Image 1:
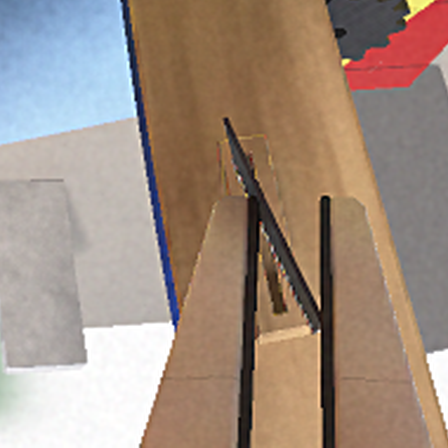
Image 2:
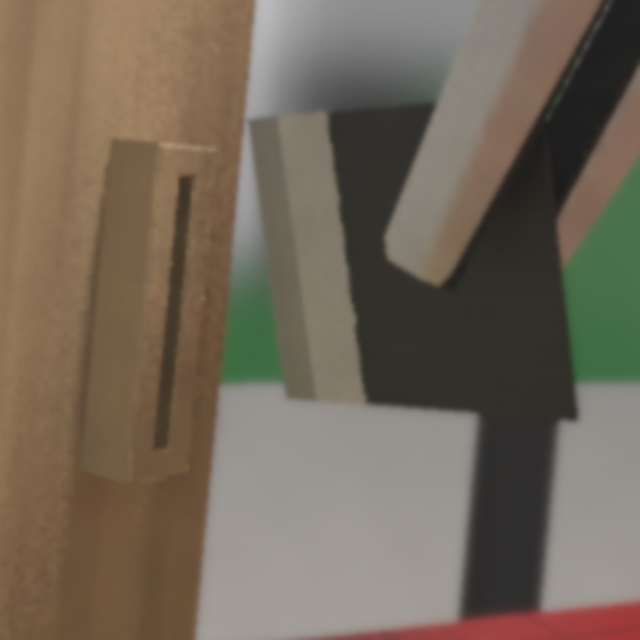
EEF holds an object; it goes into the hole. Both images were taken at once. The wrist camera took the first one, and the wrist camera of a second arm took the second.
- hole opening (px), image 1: (262, 231)
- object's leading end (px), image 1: (275, 251)
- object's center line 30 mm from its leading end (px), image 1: (272, 222)
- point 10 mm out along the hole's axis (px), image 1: (264, 214)
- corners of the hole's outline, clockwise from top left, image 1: (239, 154), (250, 153), (286, 311), (274, 314)
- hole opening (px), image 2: (175, 313)
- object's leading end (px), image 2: (269, 259)
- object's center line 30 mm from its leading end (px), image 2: (531, 259)
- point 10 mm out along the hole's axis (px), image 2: (238, 327)
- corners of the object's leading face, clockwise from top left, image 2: (247, 120), (254, 119), (292, 394), (285, 397)
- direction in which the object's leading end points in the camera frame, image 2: [-0.79, 0.04, 0.61]
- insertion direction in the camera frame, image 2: [-0.73, -0.08, 0.68]
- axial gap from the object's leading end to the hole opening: 13.8 mm
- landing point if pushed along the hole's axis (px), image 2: (180, 244)
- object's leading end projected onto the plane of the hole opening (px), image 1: (272, 272)
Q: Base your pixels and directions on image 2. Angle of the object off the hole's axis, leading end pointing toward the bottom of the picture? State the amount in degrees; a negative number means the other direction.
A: 8
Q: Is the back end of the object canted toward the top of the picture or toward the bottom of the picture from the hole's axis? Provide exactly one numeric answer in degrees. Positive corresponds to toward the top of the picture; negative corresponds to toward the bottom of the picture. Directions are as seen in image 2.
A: 8
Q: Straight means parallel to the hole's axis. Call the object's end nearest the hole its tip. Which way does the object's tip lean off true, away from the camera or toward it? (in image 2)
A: Toward
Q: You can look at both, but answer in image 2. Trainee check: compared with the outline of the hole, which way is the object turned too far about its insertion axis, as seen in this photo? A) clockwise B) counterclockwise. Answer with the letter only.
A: B
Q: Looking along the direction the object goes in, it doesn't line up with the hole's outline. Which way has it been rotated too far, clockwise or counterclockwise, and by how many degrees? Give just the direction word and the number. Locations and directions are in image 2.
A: counterclockwise 13
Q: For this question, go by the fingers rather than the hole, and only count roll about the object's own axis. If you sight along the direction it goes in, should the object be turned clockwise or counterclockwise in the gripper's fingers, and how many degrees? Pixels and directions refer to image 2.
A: Clockwise, 26 degrees
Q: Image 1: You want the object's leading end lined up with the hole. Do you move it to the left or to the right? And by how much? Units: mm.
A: left, 2.6 mm
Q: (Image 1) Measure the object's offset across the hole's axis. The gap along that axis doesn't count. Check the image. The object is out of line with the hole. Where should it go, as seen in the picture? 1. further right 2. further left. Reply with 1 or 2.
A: 2
